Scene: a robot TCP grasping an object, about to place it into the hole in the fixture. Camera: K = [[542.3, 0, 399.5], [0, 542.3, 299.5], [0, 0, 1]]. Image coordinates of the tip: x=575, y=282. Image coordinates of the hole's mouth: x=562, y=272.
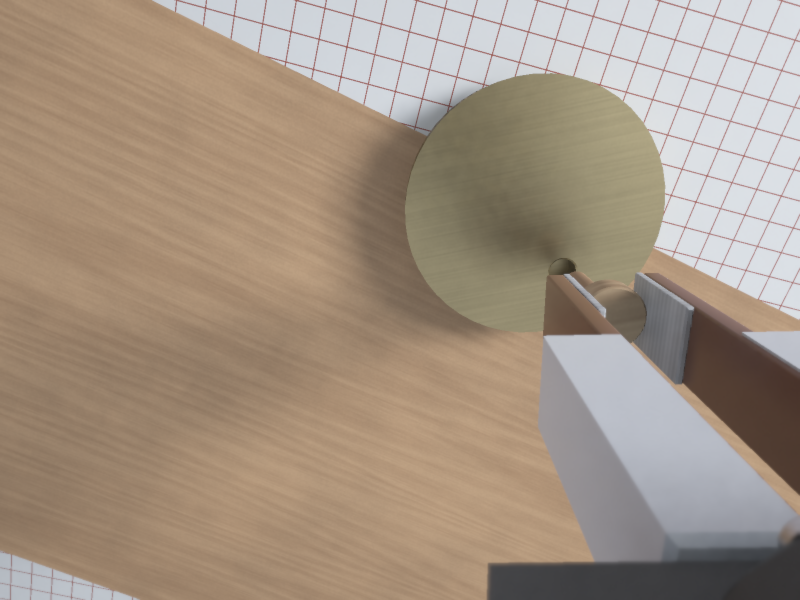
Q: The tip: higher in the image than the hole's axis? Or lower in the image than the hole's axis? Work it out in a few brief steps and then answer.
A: Tip at x=575, y=282, hole at x=562, y=272
Gap along the axis ≈ 14.1 mm
Pushed straight in, it lands at x=562, y=270
Its miss has a component of 1.8 px toward the top of the picture
Scale that way ≈ 2.89 px/mm
Offset = 1.8 / 2.89 = 0.6 mm
Final answer: Higher

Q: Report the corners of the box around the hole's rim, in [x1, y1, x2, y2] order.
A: [549, 259, 576, 285]

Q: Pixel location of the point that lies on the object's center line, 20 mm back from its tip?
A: x=596, y=303

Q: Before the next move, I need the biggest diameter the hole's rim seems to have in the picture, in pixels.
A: 28

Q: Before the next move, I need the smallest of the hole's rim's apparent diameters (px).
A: 25

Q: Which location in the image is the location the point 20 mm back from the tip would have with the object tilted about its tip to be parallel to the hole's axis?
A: x=596, y=303
